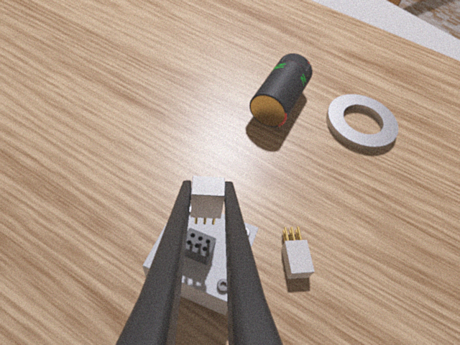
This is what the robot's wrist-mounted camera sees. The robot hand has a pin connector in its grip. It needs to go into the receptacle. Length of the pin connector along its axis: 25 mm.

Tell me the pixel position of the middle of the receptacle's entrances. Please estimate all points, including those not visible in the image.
[198, 242]
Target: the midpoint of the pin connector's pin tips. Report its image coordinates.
[204, 219]
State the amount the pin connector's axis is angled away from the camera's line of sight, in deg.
27
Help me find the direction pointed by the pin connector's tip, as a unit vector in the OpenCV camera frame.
[-0.11, 0.57, 0.81]
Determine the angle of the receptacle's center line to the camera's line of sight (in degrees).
23
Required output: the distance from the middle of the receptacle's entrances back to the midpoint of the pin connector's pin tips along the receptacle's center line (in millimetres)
9.8
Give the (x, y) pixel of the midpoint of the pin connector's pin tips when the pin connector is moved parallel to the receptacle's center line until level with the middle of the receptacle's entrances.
[203, 229]
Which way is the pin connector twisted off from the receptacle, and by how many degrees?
Counterclockwise, 22°
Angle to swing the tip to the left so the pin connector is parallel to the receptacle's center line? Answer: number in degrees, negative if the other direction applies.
0
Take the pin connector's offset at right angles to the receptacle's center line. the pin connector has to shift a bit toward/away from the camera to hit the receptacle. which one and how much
toward, 5.9 mm
